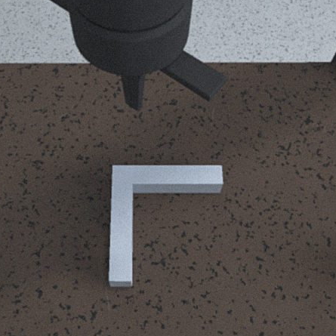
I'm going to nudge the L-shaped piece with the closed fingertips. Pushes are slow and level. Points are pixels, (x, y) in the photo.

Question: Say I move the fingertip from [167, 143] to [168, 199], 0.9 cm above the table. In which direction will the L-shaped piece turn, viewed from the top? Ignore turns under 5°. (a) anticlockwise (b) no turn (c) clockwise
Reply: c

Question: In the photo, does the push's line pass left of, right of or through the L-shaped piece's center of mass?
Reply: Right of it

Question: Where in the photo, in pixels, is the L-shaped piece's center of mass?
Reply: [146, 204]
